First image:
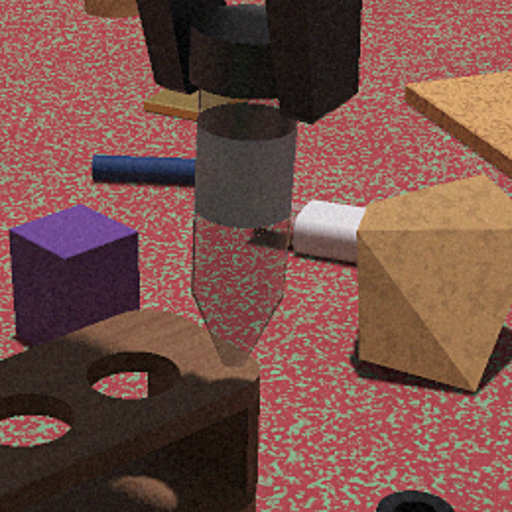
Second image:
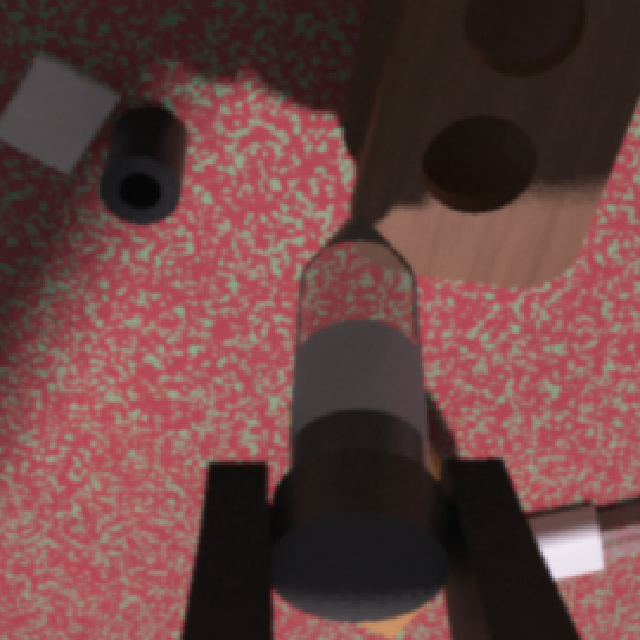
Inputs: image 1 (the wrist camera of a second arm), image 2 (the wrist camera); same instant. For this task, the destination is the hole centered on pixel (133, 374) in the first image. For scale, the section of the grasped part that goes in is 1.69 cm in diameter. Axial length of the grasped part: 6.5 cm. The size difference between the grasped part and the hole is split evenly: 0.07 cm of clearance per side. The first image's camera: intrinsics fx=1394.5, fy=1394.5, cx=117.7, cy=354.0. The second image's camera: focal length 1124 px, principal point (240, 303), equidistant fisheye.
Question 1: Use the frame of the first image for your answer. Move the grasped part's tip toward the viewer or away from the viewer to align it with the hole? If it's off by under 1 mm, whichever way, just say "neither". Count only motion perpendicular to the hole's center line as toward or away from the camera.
away
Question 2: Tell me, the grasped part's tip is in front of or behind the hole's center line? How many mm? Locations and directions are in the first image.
in front, 7 mm
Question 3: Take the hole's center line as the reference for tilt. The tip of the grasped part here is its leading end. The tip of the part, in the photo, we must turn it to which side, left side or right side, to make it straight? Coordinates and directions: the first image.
right
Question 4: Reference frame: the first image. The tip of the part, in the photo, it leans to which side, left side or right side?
left
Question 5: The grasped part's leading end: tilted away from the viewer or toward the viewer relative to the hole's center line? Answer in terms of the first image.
away
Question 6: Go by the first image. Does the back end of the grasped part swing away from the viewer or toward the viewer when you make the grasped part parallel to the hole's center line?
away
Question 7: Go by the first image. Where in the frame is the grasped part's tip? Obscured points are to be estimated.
(233, 361)
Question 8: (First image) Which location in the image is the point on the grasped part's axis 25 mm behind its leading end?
(240, 241)
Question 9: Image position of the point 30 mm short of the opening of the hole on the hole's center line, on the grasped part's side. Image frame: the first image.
(129, 233)
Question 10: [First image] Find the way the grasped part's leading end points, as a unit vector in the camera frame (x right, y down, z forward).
[-0.01, 0.85, 0.52]
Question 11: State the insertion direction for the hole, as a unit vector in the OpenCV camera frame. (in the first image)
[0.03, 0.87, 0.50]
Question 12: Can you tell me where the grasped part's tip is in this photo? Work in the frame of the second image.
(357, 226)
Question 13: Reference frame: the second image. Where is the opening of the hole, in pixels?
(479, 166)
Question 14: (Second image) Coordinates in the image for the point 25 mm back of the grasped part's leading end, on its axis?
(358, 334)
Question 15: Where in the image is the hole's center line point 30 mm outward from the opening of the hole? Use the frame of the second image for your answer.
(510, 287)
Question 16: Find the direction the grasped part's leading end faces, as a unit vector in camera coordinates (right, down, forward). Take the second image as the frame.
[0.08, -0.64, 0.77]
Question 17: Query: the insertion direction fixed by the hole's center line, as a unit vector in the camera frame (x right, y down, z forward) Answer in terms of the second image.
[0.03, -0.64, 0.77]
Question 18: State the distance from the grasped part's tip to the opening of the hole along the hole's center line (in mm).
7 mm
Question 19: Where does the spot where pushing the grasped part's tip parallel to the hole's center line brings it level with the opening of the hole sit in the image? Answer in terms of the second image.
(354, 201)
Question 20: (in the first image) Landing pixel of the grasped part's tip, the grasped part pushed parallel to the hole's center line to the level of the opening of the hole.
(232, 393)
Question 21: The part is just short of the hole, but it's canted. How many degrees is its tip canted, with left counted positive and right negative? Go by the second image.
-2°
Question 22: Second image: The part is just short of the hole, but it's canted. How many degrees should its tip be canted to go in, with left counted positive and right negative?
+2°
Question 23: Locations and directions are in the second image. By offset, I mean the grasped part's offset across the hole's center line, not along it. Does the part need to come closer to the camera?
Yes.
